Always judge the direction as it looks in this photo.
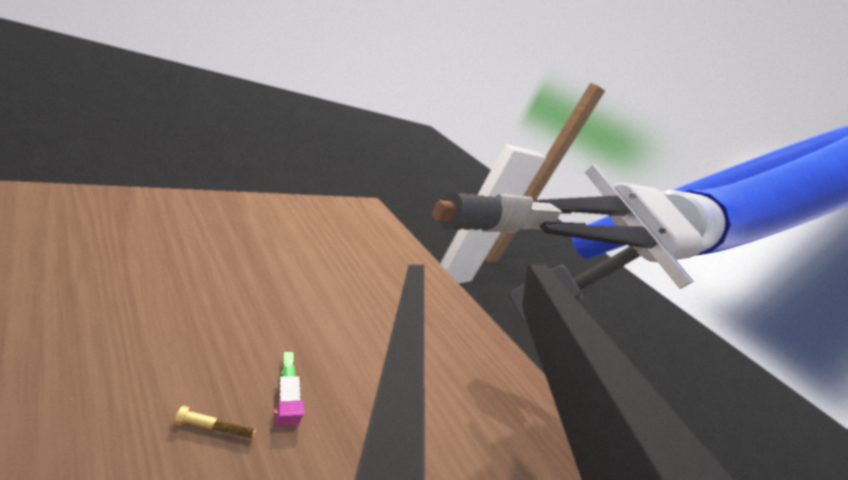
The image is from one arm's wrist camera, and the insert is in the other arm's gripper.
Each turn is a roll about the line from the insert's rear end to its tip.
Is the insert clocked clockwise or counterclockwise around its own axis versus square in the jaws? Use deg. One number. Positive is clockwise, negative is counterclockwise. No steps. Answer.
-18
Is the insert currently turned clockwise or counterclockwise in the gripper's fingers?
Counterclockwise
